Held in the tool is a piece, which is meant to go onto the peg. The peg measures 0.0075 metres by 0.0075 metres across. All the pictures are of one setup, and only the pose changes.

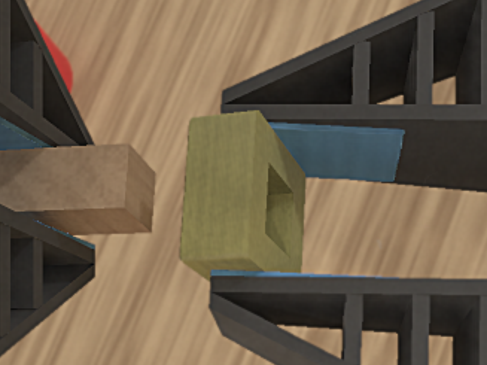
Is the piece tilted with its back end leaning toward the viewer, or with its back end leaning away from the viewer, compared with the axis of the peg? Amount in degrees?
Toward, 6°
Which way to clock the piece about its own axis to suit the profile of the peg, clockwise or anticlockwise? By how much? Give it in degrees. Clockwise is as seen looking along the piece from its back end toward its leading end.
0°
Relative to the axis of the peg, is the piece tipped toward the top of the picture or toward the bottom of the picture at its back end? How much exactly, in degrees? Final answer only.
Up, 2°
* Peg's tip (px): [140, 189]
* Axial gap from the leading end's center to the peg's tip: 8.7 mm

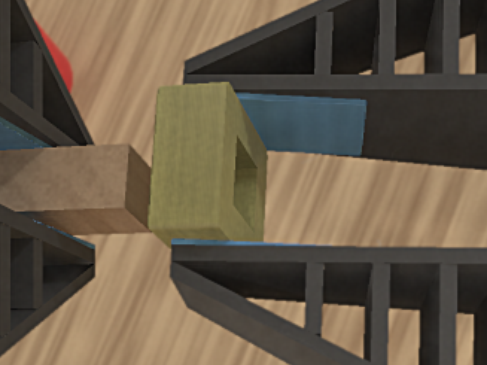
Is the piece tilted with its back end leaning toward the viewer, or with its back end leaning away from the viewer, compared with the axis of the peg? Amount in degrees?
0°
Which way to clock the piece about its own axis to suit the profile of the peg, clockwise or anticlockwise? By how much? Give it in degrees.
0°
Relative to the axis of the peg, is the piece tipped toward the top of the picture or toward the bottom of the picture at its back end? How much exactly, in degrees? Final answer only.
0°
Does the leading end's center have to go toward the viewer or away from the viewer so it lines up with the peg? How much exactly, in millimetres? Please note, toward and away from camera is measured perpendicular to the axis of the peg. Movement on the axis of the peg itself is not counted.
0.0 mm
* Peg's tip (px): [140, 189]
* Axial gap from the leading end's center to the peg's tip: 4.7 mm

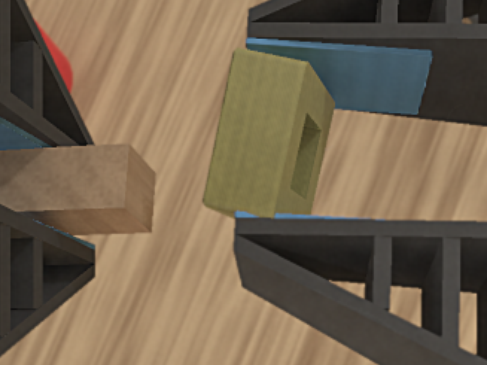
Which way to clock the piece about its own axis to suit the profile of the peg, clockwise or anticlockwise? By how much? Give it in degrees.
Clockwise, 15°
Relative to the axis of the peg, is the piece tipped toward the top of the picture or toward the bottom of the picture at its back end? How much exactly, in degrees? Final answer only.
Down, 14°
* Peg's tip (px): [140, 189]
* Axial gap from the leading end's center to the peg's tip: 11.9 mm

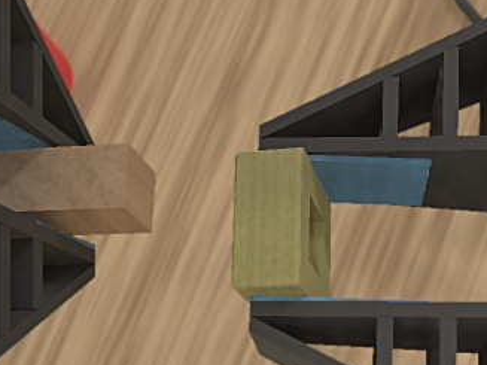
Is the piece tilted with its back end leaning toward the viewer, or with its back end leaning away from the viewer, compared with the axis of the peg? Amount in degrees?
0°
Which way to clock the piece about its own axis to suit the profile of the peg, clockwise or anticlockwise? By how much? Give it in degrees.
0°
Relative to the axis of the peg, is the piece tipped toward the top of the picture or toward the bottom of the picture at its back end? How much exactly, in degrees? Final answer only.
Up, 1°
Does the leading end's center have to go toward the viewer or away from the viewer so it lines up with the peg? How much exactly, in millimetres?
Toward, 5.4 mm
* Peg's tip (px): [140, 189]
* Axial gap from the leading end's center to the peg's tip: 11.4 mm

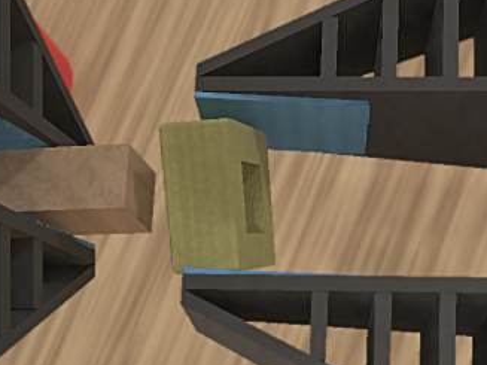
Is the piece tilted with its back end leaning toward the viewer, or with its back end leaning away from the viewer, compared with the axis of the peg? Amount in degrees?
0°
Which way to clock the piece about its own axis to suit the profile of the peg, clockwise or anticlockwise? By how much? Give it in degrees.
Clockwise, 22°
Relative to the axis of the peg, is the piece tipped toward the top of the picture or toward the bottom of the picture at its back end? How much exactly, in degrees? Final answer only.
Up, 1°
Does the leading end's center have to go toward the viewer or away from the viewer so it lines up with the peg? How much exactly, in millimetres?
Toward, 3.8 mm
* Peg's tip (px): [140, 189]
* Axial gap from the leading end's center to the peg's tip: 4.4 mm

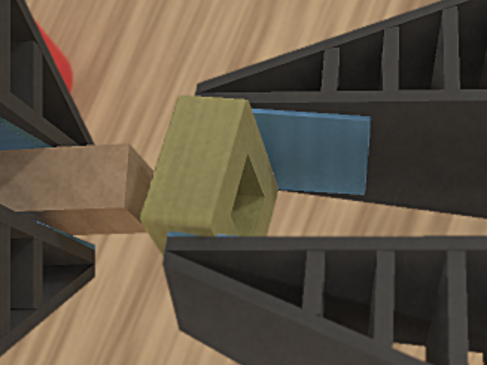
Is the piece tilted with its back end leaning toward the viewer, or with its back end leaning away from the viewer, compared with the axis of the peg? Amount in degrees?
Toward, 3°
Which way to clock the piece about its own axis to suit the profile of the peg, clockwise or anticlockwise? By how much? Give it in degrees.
Anticlockwise, 12°
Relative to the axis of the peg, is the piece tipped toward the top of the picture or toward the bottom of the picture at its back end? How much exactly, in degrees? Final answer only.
Down, 7°
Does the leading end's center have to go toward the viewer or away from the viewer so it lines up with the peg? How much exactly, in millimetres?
Away, 0.7 mm
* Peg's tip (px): [140, 189]
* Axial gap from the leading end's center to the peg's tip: 5.2 mm

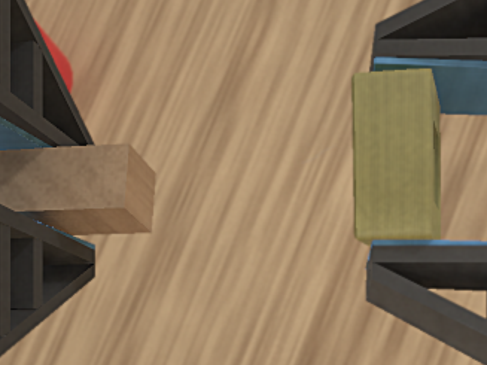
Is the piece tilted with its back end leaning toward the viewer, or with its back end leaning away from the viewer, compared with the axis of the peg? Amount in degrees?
0°
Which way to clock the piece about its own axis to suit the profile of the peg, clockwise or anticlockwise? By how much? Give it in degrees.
Clockwise, 16°
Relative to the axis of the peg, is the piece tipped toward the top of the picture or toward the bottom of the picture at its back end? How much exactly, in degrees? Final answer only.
0°
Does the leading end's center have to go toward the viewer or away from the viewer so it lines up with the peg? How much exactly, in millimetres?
Away, 0.7 mm
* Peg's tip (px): [140, 189]
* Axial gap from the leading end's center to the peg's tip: 26.1 mm

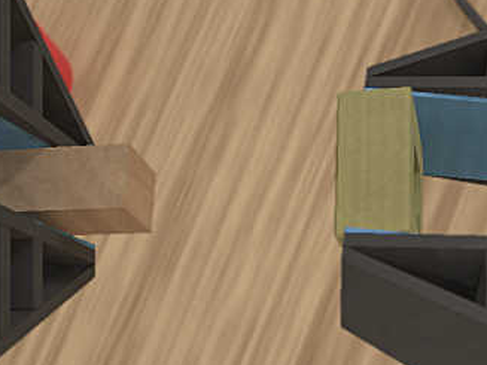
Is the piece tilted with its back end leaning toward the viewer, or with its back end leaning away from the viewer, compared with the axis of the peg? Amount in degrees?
0°
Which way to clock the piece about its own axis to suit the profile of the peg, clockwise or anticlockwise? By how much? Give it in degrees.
Clockwise, 1°
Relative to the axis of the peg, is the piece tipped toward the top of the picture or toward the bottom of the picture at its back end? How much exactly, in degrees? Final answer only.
0°
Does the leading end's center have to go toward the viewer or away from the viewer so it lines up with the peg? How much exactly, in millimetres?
Toward, 2.5 mm
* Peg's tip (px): [140, 189]
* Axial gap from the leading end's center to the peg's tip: 23.7 mm
